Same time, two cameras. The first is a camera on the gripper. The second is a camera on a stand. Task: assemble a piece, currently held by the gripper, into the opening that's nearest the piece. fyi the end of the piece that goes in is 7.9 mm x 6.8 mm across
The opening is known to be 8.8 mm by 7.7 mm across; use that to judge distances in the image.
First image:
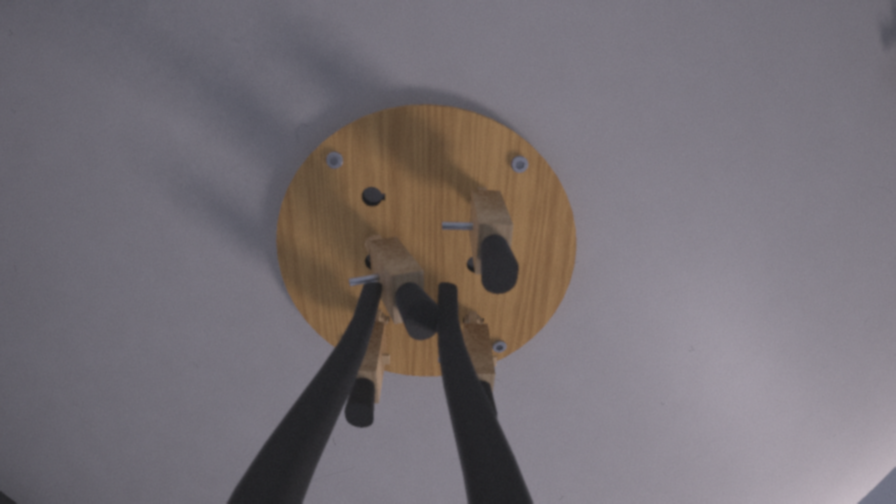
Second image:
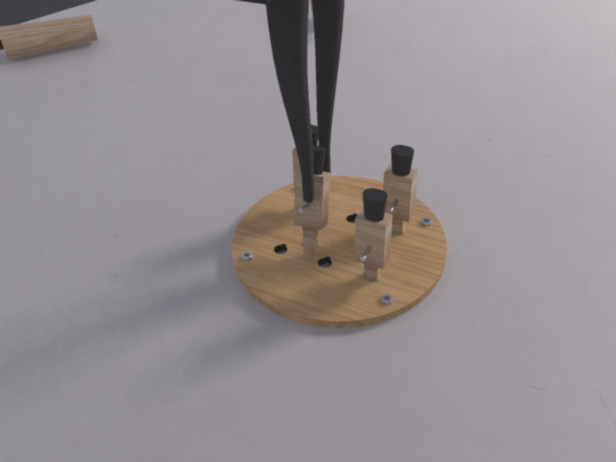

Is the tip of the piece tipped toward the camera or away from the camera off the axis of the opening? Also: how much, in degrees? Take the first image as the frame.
Away, 11°

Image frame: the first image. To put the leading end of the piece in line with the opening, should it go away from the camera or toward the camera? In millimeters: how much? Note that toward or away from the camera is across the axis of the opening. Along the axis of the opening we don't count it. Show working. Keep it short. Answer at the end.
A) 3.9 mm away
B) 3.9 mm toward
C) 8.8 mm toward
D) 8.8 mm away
The first image: tip at (372, 242), opening at (374, 262)
The second image: tip at (309, 256), opening at (324, 262)
Let g be the gap along the axis, d the offset away from the first image's camera, and s the offset to the right in the first image
s ≈ -2.7 mm
In the first image it looks -7.0 mm out along the axis: 0.49 g + 0.87 d + 0.01 s = -7.0
In the second image it looks 3.6 mm out along the axis: 0.72 g - 0.46 d + 0.52 s = 3.6
Solving: g = 1.3 mm, d = -8.8 mm
=> D

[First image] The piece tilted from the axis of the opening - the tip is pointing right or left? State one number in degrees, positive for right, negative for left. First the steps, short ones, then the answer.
Tip at (372, 242)
50 mm back along its center line: (411, 302)
If it were straight, that would be at (349, 320)
The difference has a component of 55.3 px right
At about 3.63 px/mm, that's 55.3 / 3.63 = 15.2 mm
Its back end leans asin(15.2 / 50) = 18° that way, so its tip points left
=> -18
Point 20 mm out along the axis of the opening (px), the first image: (367, 289)
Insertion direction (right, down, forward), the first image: [-0.02, -0.45, 0.89]
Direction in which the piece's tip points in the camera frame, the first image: [-0.36, -0.35, 0.86]
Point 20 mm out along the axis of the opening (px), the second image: (324, 234)
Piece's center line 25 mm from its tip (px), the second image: (311, 212)
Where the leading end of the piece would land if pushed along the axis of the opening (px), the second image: (309, 258)
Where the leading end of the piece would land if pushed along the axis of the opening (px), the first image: (373, 240)

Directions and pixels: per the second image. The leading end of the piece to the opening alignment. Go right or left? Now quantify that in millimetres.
Right, 8.2 mm

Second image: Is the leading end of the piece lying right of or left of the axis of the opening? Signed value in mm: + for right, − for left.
-8.2
